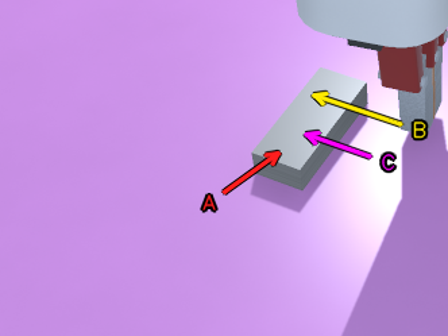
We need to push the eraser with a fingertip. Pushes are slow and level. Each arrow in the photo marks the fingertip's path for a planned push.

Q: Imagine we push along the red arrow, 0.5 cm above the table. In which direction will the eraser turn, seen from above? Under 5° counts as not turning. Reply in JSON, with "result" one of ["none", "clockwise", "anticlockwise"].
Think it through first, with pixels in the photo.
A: The push goes from (224, 192) to (278, 153).
In the photo, it goes mostly right.
The center of mass is at (311, 126).
The push's line passes through the center of mass.
Pushing right, through the center of mass, slides it with almost no turn.
Answer: {"result": "none"}
